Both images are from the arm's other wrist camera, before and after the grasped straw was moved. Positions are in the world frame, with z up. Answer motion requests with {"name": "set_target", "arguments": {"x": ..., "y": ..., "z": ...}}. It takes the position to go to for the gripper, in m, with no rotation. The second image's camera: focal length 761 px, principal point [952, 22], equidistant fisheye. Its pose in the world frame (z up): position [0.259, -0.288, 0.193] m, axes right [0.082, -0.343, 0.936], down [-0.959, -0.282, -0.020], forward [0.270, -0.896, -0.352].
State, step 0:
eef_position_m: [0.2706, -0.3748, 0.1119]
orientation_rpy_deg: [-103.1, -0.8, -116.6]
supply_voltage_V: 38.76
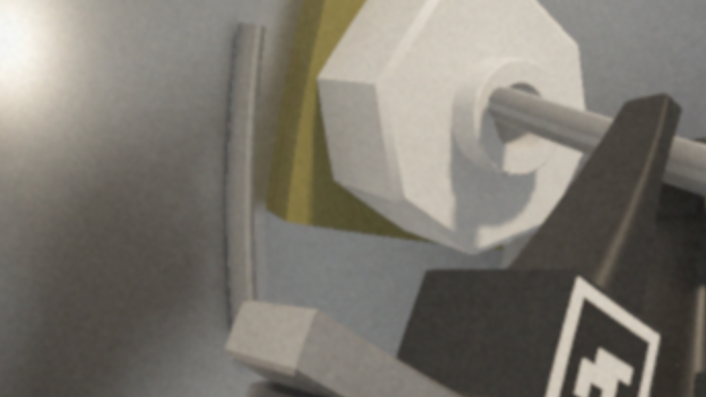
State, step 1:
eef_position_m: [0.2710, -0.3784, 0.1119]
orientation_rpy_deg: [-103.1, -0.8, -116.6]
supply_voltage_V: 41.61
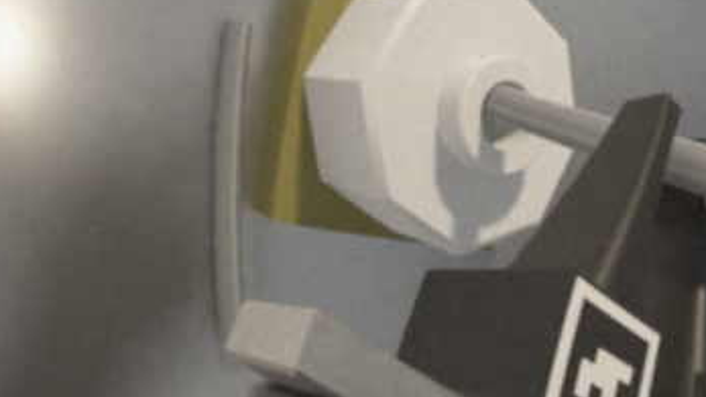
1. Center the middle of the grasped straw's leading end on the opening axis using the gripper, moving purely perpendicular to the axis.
{"name": "set_target", "arguments": {"x": 0.2692, "y": -0.3821, "z": 0.1119}}
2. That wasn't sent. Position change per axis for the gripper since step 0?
[0.0004, -0.0036, 0.0000]
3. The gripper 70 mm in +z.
{"name": "set_target", "arguments": {"x": 0.2710, "y": -0.3784, "z": 0.1819}}
